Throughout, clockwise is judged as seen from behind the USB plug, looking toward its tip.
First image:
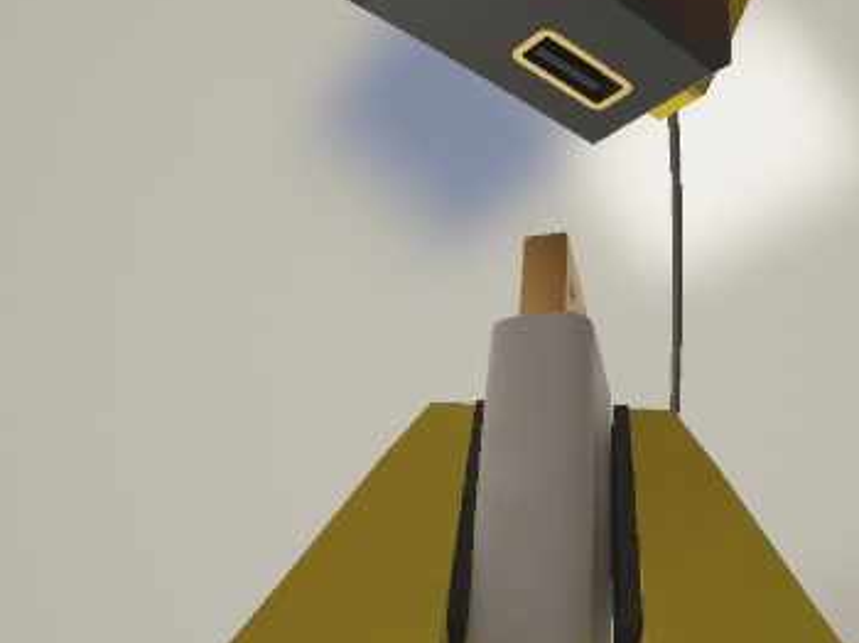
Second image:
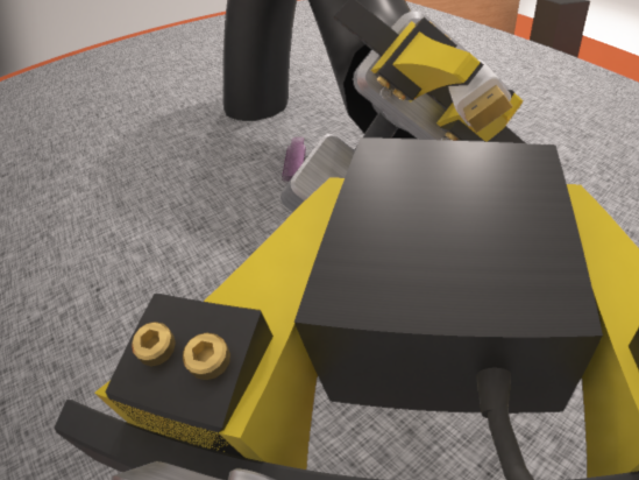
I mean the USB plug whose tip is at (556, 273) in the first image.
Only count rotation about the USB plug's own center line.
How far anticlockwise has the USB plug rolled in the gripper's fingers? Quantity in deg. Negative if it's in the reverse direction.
12

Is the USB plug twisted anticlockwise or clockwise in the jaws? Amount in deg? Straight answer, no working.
anticlockwise, 12°

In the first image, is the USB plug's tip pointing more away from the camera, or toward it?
away
